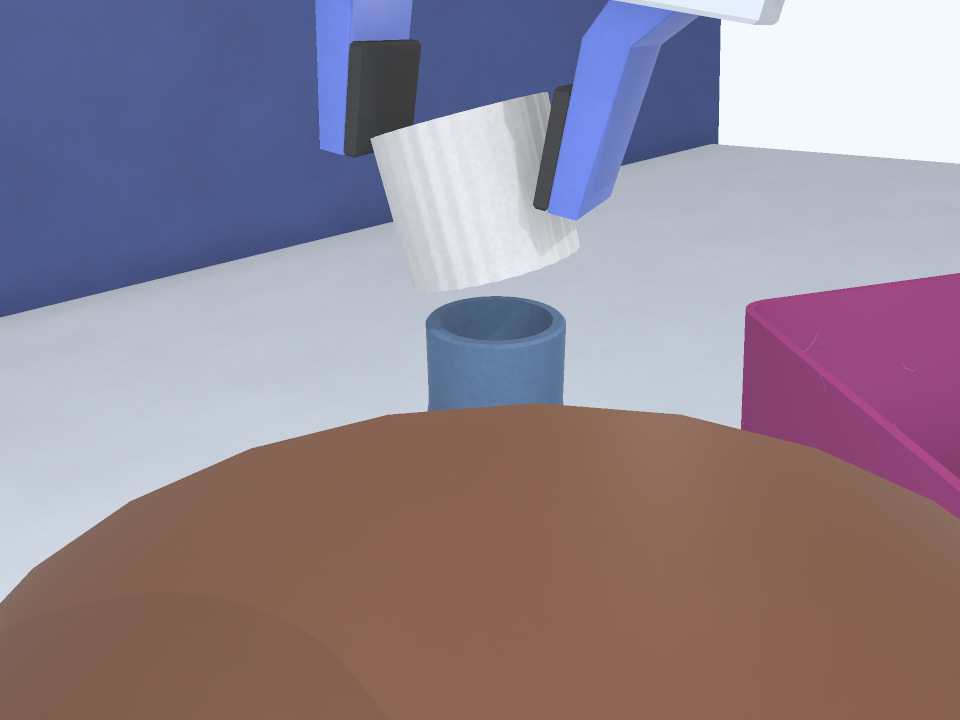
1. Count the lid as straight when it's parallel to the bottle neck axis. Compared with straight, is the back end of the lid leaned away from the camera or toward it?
Away from the camera
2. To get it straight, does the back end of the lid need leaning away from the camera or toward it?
Toward the camera
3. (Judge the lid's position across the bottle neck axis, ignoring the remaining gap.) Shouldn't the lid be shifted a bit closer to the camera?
Yes
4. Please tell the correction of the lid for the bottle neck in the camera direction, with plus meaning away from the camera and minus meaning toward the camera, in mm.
-3 mm
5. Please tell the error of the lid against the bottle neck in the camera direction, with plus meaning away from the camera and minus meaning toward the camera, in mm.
+3 mm
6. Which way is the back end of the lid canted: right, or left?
It's canted left.
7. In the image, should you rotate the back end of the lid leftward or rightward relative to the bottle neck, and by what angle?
Rightward, 14°
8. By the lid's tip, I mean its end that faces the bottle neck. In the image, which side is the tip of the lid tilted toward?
Right
